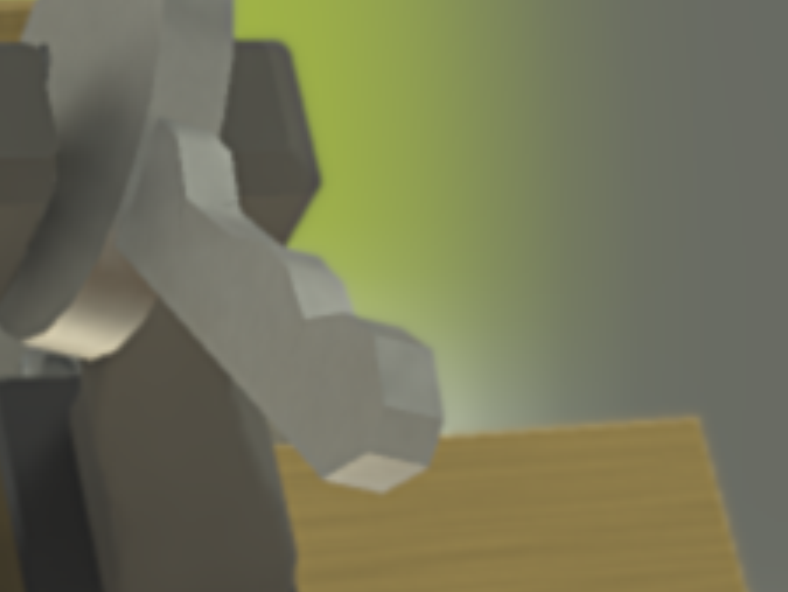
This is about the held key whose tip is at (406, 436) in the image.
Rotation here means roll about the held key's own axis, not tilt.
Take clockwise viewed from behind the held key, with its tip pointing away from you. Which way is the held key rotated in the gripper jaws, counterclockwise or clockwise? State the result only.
Counterclockwise
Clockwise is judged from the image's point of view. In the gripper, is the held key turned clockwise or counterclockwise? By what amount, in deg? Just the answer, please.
Clockwise, 16°
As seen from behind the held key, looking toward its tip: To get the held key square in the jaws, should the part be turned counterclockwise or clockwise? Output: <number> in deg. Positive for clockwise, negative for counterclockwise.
16
